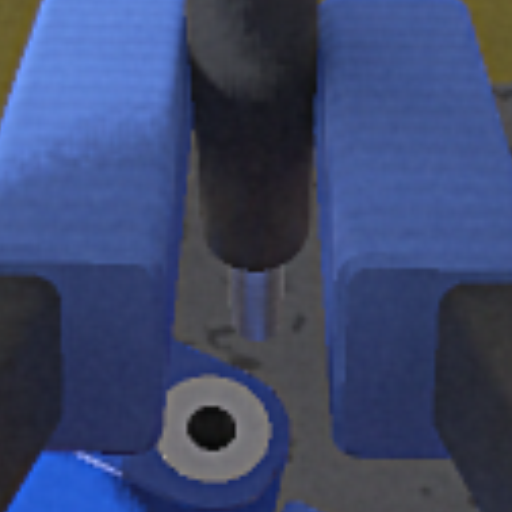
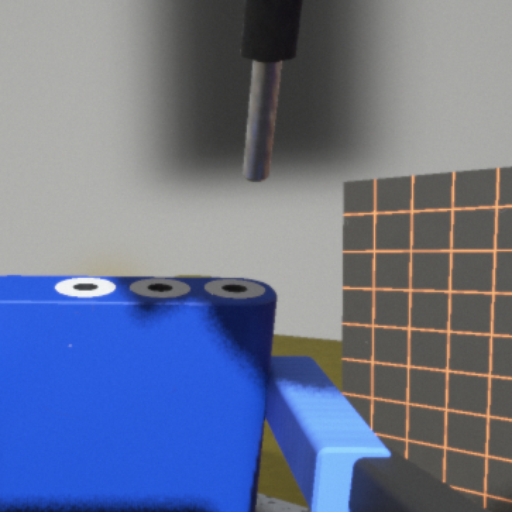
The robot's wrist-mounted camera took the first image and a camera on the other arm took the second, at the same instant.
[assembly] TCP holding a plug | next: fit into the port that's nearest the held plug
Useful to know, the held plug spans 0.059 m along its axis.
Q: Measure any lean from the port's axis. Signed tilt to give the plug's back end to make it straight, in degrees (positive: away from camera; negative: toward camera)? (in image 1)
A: +11°
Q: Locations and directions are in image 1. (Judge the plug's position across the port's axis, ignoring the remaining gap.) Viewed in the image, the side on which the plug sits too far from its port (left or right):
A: Right
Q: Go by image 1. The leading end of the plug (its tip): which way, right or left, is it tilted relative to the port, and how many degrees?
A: Right, 4°
